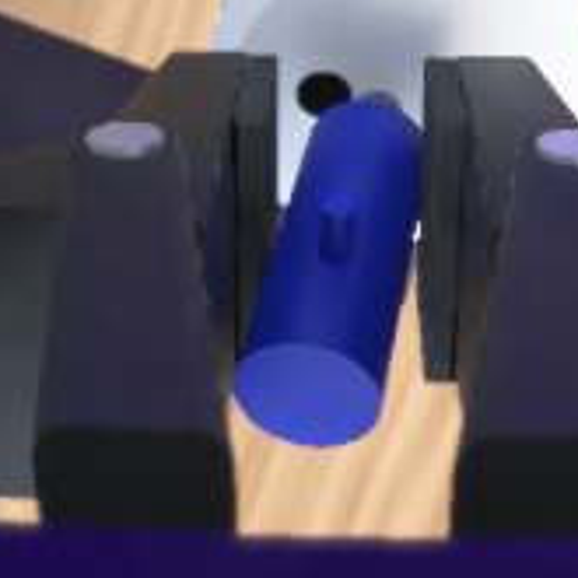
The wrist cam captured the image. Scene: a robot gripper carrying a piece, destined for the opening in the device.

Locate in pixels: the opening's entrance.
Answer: (324, 95)
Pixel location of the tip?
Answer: (378, 110)
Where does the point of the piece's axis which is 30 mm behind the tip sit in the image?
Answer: (316, 359)
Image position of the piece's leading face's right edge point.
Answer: (403, 114)
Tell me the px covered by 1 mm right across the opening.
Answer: 11.5
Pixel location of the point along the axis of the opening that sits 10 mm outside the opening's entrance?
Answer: (316, 165)
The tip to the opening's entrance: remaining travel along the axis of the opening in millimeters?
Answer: 2.1 mm
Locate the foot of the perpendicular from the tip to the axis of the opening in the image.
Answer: (322, 109)
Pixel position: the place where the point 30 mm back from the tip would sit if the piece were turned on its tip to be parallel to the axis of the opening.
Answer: (365, 362)
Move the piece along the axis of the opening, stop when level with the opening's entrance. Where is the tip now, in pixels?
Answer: (379, 96)
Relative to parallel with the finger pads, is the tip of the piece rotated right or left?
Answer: Right
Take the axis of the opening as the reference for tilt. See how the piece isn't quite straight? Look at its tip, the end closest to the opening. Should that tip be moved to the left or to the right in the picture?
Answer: Left
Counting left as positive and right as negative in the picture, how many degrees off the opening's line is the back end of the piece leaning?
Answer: 6°
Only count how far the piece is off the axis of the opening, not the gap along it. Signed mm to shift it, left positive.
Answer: 4.8 mm
